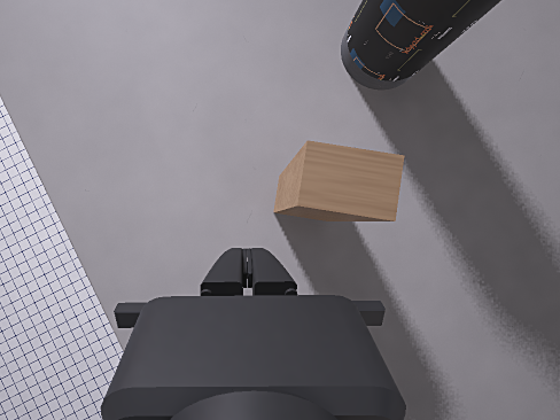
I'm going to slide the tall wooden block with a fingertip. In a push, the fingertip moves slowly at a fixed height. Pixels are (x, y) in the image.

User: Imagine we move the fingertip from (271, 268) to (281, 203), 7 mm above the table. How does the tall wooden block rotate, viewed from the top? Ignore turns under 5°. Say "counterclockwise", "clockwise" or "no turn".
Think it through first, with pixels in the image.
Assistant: In the image, it goes mostly up.
The center of mass is at (320, 192). Projected to the push's height, it's at (305, 197).
The push's line passes left of the center of mass.
Pushing up, left of the center of mass, turns it clockwise.
Answer: clockwise
